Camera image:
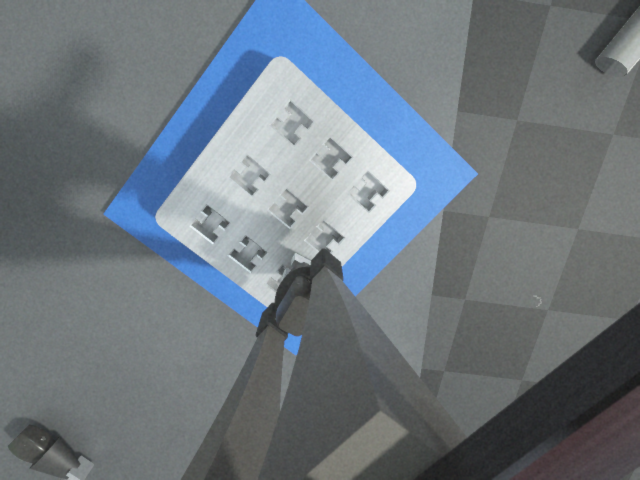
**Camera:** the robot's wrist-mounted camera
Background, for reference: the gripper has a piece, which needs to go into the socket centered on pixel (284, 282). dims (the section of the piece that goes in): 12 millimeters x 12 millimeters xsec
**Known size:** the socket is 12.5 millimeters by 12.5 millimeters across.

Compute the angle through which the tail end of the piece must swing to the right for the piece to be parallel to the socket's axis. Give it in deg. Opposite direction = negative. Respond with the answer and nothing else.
-2
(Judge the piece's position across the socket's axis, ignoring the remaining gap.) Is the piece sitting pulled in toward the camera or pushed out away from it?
Pulled in toward the camera, 10 mm.
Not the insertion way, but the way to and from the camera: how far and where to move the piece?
10 mm farther from the camera
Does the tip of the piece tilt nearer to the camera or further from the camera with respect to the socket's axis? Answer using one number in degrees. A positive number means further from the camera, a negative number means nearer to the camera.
3
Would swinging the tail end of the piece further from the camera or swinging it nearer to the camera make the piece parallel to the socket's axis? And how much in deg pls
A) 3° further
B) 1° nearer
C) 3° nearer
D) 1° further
A
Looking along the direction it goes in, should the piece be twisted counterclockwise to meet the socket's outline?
No.
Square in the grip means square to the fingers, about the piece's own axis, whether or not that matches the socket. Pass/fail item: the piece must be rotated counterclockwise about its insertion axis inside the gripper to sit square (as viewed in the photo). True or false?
False
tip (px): [300, 269]
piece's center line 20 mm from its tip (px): [299, 285]
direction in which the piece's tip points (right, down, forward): [-0.04, -0.26, 0.96]
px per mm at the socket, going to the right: 2.1
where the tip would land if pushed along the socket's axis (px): [300, 266]
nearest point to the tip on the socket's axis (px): [283, 285]
